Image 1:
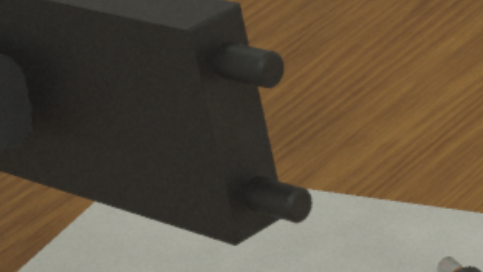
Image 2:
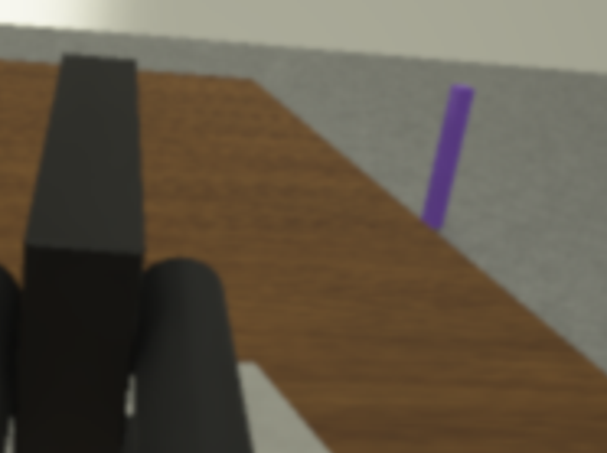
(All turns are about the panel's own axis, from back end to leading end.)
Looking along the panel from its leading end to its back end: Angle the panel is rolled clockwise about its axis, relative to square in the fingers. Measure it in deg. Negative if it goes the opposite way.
-5
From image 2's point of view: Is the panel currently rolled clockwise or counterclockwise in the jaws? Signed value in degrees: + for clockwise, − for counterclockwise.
+5
